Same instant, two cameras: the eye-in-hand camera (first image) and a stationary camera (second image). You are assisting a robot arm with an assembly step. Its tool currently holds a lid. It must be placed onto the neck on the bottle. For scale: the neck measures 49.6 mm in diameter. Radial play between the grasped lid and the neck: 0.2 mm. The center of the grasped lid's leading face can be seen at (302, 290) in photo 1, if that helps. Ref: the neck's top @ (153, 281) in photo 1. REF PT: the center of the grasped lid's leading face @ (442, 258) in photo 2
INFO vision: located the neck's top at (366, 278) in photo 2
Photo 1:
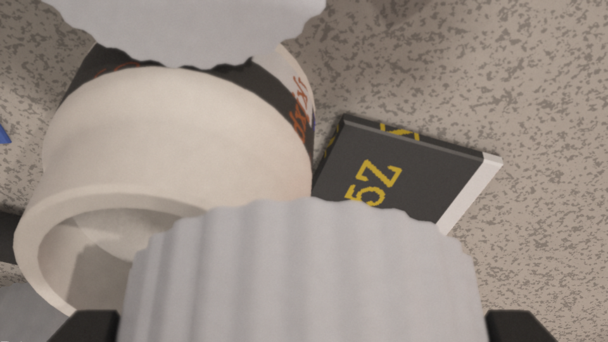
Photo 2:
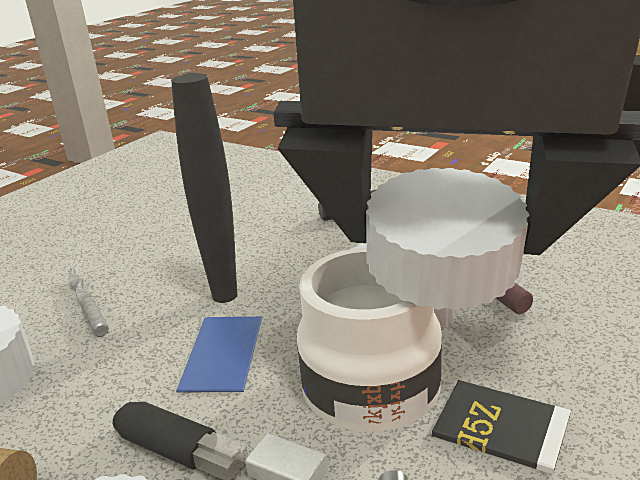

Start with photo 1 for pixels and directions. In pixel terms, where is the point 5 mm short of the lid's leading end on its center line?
(302, 319)

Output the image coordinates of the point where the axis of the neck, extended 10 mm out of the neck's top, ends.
(139, 331)

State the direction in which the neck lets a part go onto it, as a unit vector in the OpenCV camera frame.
[0.05, -0.71, 0.70]

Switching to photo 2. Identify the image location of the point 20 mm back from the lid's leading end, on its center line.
(445, 213)

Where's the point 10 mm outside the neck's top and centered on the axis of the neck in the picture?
(365, 255)

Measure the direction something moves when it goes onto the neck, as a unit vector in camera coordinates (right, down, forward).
[0.08, 0.88, 0.46]

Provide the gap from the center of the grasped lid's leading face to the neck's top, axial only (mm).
5.4 mm

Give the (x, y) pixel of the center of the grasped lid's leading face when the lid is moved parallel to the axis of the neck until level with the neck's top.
(441, 271)

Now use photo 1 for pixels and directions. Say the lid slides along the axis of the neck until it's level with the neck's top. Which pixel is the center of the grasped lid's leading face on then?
(304, 263)

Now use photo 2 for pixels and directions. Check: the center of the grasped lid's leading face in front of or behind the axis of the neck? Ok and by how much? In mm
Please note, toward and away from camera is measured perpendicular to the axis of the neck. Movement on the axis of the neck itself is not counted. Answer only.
behind, 5.0 mm

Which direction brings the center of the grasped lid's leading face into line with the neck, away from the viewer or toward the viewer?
toward

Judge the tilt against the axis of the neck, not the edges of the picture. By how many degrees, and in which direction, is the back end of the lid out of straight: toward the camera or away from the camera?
8.5°, toward the camera

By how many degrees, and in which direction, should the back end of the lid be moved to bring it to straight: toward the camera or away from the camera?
8.5°, away from the camera

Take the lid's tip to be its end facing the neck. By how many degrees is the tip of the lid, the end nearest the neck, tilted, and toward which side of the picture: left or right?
2.1° to the left

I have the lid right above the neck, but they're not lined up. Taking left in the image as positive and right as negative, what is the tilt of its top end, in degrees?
-2.1°
